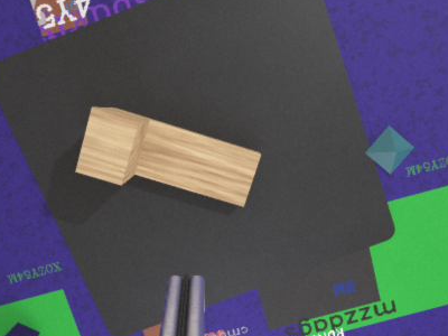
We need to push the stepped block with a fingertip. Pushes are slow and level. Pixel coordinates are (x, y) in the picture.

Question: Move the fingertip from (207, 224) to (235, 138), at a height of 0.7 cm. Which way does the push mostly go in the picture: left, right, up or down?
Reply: up

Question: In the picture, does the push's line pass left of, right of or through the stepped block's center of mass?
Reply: Right of it

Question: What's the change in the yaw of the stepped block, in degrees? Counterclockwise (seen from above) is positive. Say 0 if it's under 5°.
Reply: 37
